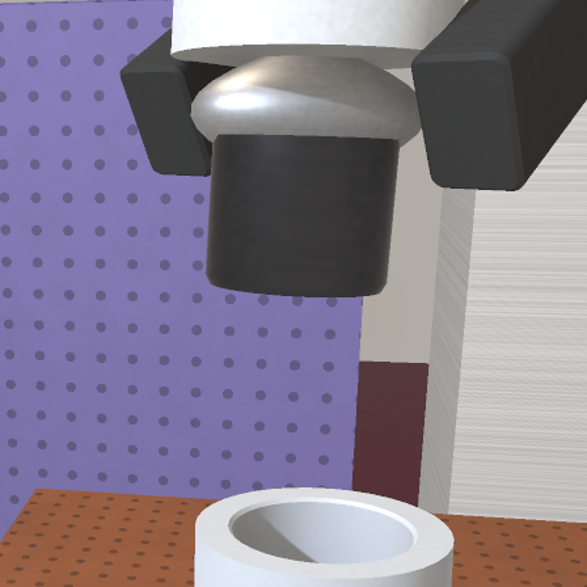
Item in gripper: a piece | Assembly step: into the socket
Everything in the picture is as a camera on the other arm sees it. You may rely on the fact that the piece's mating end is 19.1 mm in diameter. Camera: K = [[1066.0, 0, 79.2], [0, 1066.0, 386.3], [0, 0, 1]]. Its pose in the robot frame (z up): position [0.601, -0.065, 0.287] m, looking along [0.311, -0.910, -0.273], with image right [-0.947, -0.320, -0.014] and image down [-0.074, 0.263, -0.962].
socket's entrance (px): [321, 527]
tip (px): [294, 286]
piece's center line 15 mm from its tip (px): [304, 143]
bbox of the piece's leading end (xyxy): [210, 276, 381, 297]
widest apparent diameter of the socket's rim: 182 px
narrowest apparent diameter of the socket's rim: 63 px
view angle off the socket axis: 69.5°
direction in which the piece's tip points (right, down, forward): [-0.03, 0.98, 0.21]
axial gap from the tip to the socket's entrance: 27 mm
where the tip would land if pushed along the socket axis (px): [287, 526]
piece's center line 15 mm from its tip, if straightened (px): [297, 143]

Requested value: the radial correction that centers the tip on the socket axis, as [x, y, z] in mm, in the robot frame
[-3.7, -0.6, 0.0]

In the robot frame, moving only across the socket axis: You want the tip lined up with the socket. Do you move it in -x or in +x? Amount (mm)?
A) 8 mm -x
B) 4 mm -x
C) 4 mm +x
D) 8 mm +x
B

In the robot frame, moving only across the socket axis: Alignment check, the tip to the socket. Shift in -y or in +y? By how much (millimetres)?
-y, 1 mm

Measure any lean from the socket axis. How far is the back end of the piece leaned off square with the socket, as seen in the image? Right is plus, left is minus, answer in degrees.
2.7°

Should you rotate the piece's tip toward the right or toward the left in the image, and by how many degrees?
Toward the right, 2.7°

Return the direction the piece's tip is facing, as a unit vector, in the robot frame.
[0.02, 0.07, -1.00]
